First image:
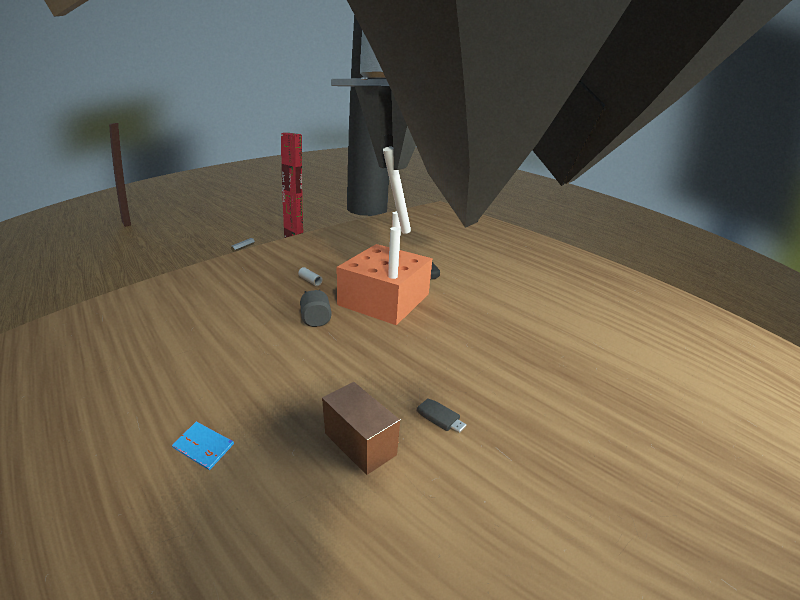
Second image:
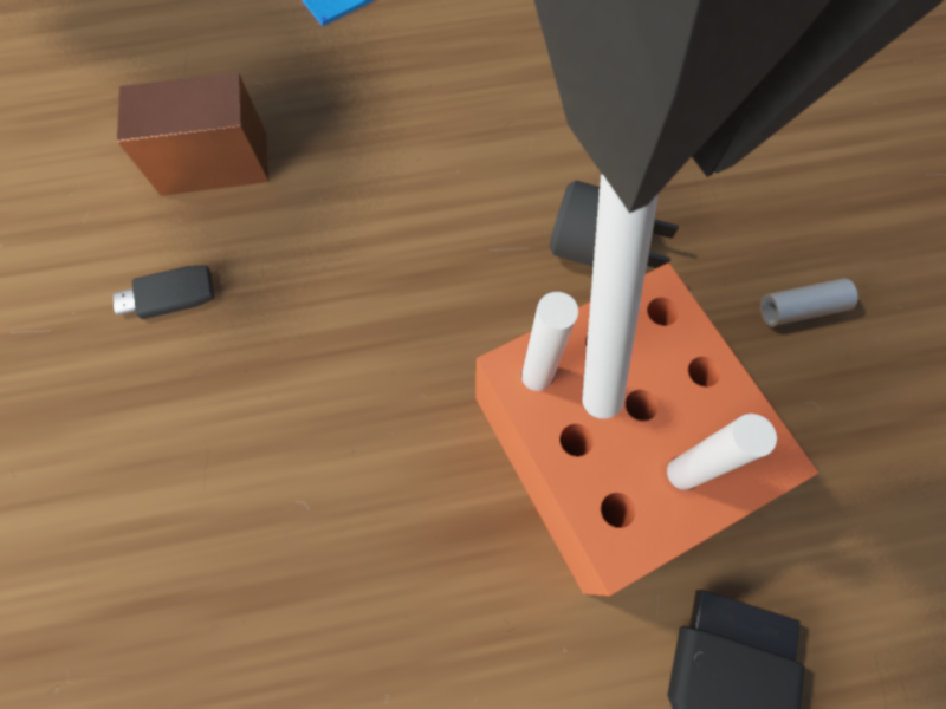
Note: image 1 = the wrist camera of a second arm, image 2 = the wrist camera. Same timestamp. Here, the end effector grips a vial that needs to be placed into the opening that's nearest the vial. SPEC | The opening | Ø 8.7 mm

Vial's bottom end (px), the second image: (602,403)
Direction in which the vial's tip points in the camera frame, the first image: [0.18, 0.70, 0.69]
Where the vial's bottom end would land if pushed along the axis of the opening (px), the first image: (403,268)
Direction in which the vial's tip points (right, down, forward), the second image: [0.08, 0.65, 0.76]
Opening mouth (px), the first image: (403,268)
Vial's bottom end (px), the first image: (406,231)
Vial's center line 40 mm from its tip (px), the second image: (621,252)
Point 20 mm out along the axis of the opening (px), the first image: (405,246)
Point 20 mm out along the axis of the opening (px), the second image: (589,421)

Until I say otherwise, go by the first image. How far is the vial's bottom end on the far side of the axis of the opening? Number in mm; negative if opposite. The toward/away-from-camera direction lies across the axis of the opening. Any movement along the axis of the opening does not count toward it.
0.1

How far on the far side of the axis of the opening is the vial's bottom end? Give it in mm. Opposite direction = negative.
0.1
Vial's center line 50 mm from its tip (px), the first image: (394,179)

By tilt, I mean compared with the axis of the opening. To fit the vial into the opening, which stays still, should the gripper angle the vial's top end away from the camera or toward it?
Angle the top end 16 degrees away from the camera.

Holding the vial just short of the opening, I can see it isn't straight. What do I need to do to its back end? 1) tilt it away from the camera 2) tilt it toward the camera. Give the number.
1
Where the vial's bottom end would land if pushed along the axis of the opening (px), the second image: (576,440)

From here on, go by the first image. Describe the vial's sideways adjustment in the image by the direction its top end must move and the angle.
Right, 13°

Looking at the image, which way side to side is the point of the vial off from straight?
Right
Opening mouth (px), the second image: (576,440)
